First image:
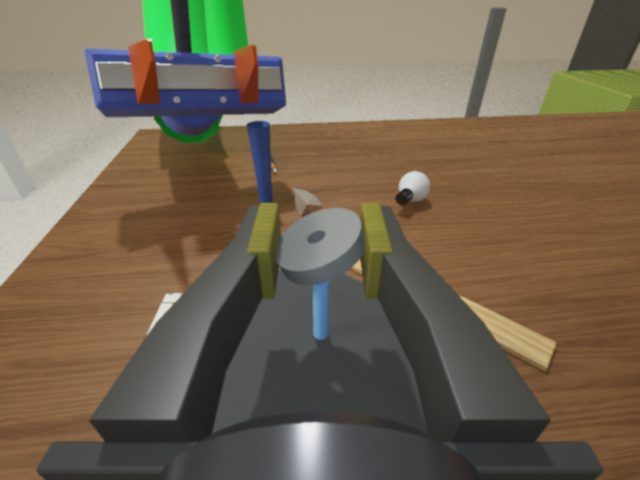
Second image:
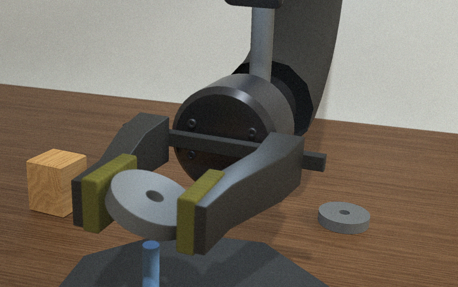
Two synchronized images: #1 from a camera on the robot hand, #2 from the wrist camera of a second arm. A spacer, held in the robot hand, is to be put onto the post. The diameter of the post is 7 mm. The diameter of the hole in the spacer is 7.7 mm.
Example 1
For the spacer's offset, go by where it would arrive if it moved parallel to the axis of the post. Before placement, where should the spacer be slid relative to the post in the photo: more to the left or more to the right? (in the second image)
It should be slid more to the right.

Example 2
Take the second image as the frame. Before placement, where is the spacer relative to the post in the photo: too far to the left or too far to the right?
It's too far to the left.

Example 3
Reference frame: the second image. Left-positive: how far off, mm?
1.2 mm

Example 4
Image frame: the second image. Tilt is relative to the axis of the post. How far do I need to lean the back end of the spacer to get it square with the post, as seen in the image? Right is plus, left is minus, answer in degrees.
-20°

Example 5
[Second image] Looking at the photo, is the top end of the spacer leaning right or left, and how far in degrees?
Right, 20°

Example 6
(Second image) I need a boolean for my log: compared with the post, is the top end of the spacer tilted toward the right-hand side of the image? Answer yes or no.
yes

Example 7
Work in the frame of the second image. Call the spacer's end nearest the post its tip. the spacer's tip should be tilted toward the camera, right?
yes

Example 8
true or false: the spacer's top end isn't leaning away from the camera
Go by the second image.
true

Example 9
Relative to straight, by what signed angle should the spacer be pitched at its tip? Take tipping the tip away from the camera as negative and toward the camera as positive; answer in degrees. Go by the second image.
+9°
